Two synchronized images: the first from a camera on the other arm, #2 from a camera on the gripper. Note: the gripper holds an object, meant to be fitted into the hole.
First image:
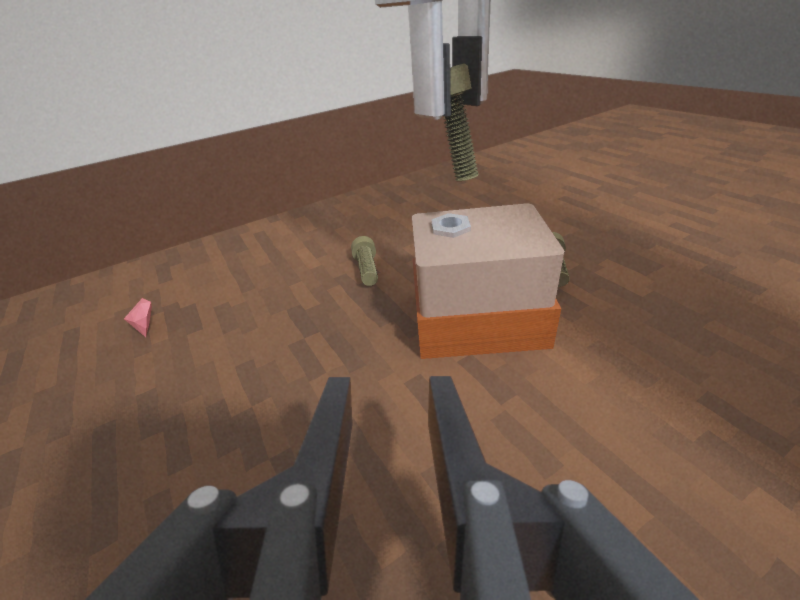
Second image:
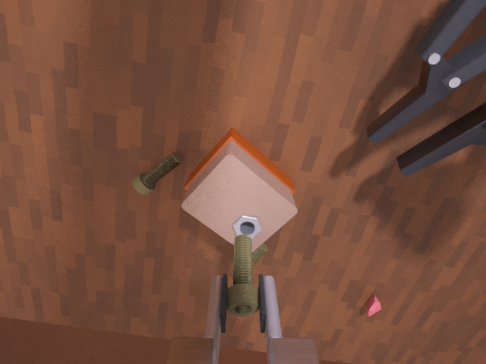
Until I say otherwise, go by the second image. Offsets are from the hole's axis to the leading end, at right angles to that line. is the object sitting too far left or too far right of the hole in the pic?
too far left
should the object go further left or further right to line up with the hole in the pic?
further right
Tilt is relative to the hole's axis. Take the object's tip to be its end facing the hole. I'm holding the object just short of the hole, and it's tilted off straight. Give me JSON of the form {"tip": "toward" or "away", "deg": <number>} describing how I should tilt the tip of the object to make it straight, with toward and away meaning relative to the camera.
{"tip": "away", "deg": 15}
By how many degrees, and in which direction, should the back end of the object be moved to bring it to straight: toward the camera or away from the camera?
15°, toward the camera
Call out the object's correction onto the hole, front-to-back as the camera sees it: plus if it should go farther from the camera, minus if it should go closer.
+6.7 mm
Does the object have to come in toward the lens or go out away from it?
out
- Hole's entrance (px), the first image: (450, 222)
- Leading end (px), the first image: (466, 177)
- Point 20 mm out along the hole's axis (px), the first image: (450, 179)
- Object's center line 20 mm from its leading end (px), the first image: (457, 127)
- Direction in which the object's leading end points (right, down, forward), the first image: [0.26, 0.86, 0.43]
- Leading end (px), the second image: (242, 239)
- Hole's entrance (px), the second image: (247, 228)
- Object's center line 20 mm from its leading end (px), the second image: (242, 270)
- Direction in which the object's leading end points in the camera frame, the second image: [0.00, -0.64, 0.77]
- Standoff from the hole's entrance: 21.0 mm
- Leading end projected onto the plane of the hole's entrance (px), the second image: (242, 219)
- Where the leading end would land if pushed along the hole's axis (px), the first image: (466, 223)
